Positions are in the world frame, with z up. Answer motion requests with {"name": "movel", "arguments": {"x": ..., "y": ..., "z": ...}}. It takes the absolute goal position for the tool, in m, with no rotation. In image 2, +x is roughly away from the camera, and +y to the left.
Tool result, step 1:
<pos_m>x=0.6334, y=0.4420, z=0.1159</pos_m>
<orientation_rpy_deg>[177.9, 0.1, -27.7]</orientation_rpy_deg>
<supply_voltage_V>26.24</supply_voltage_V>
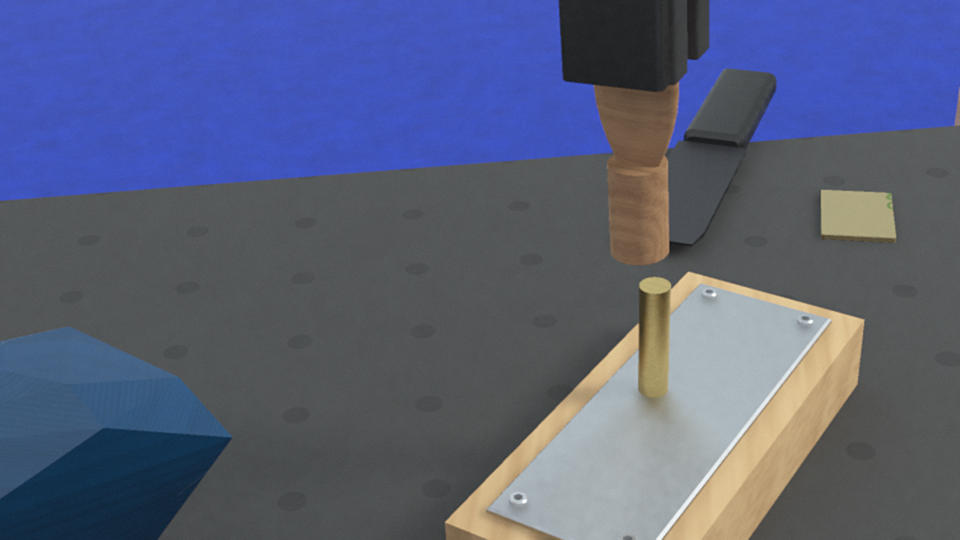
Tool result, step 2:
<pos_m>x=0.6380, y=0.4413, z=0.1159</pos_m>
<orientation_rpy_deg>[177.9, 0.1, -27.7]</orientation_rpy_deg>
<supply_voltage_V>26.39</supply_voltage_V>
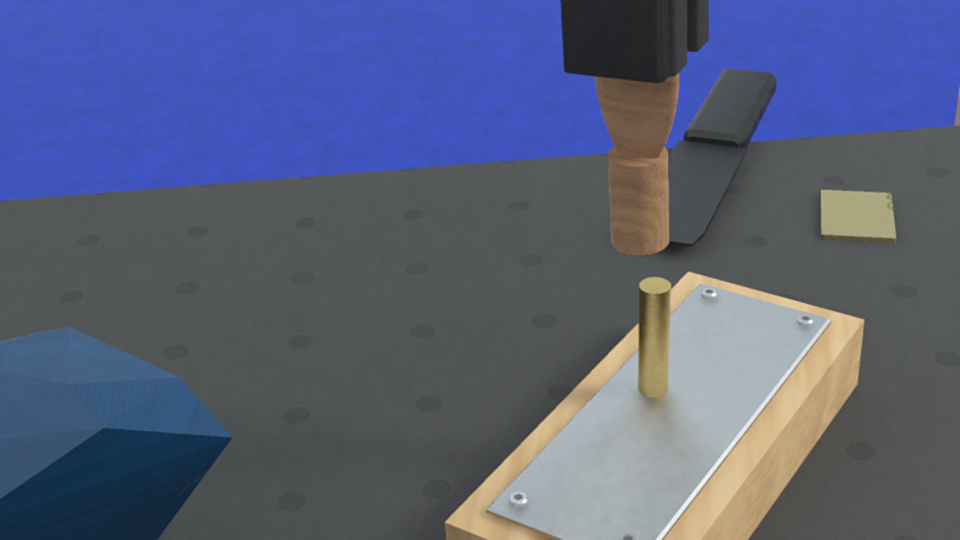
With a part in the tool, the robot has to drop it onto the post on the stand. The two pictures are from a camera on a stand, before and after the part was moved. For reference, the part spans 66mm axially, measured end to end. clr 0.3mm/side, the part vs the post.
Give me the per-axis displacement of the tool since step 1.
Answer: x=0.0046, y=-0.0007, z=0.0000

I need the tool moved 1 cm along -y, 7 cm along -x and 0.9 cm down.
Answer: {"name": "movel", "arguments": {"x": 0.5680, "y": 0.4313, "z": 0.1069}}

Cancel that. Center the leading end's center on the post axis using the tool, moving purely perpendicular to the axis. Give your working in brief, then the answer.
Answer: Now at x=0.6380, y=0.4413, z=0.1159
Move by x=-0.0036, y=-0.0034, z=0.0000
x: 0.6380 - 0.0036 = 0.6344
y: 0.4413 - 0.0034 = 0.4379
z: 0.1159 + 0.0000 = 0.1159
Answer: {"name": "movel", "arguments": {"x": 0.6344, "y": 0.4379, "z": 0.1159}}
